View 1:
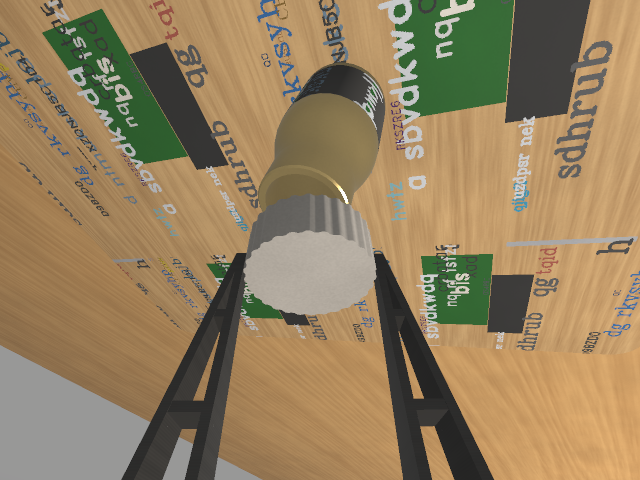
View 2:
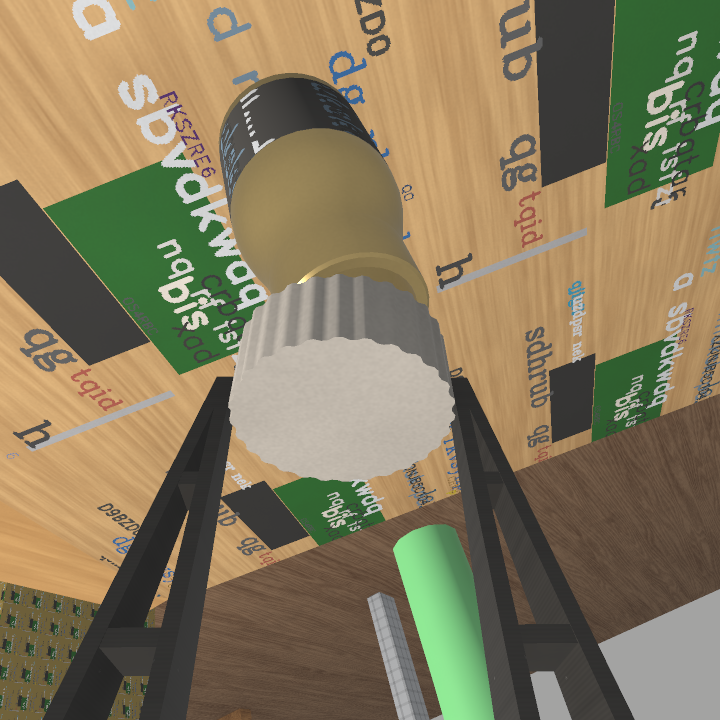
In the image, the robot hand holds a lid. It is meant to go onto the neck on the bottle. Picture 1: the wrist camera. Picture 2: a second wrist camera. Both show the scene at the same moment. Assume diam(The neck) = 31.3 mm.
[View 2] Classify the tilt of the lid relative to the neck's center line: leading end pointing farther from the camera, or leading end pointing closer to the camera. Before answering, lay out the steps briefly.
Leading end at (342, 356)
10 mm back along its center line: (342, 397)
If it were straight, that would be at (356, 396)
The difference has a component of 2.2 px closer to the camera
At about 3.77 px/mm, that's 2.2 / 3.77 = 0.6 mm
Its back end leans asin(0.6 / 10) = 3° that way, so its leading end points farther from the camera
Answer: Farther

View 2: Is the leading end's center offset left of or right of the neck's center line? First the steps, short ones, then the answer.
Leading end at (342, 356), neck at (356, 319)
Gap along the axis ≈ 12.4 mm
Pushed straight on, it lands at (328, 312)
Its miss has a component of 24.4 px left
Scale that way ≈ 5.01 px/mm
Offset = 24.4 / 5.01 = 4.9 mm
Answer: Left

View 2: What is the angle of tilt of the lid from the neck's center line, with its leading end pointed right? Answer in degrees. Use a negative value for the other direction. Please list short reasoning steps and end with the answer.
Leading end at (342, 356)
10 mm back along its center line: (342, 397)
If it were straight, that would be at (356, 396)
The difference has a component of 13.2 px left
At about 5.9 px/mm, that's 13.2 / 5.9 = 2.2 mm
Its back end leans asin(2.2 / 10) = 13° that way, so its leading end points right
Answer: 13

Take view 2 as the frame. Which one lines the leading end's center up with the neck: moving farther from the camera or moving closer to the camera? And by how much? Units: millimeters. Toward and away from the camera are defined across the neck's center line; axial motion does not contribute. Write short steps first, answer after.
View 2: leading end at (342, 356), neck at (356, 319)
View 1: leading end at (310, 241), neck at (302, 207)
Let g be the gap along the axis, d the offset away from view 2's camera, and s the offset to the right in view 2
s ≈ -4.9 mm
In view 2 it looks 5.3 mm out along the axis: 0.69 g + 0.73 d + 0.02 s = 5.3
In view 1 it looks 8.9 mm out along the axis: 0.66 g - 0.63 d + 0.4 s = 8.9
Solving: g = 12.4 mm, d = -4.3 mm
Answer: Farther, 4.3 mm
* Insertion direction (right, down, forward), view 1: [0.21, -0.68, 0.70]
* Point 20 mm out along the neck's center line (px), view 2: (384, 391)
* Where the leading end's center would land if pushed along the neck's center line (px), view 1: (319, 216)
